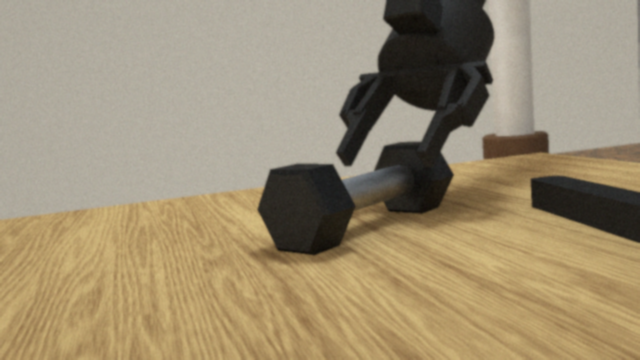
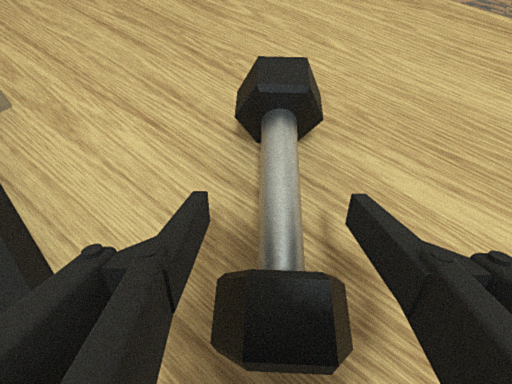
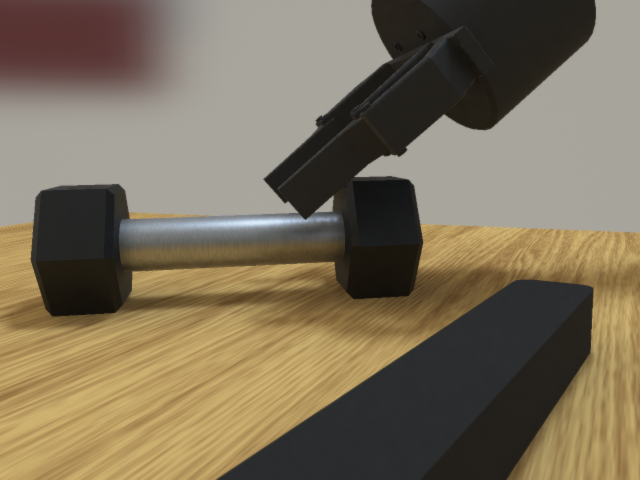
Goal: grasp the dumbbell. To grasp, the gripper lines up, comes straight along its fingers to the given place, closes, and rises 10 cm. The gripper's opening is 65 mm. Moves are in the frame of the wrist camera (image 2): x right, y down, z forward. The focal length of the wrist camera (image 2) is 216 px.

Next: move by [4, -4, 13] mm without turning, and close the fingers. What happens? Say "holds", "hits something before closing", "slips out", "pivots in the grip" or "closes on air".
slips out

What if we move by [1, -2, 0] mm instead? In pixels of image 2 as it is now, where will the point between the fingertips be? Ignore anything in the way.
[279, 204]

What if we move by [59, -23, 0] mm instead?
[404, 159]

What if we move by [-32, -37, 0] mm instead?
[211, 129]

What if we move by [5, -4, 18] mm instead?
[284, 199]

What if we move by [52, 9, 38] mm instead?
[352, 217]

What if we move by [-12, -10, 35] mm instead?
[253, 188]
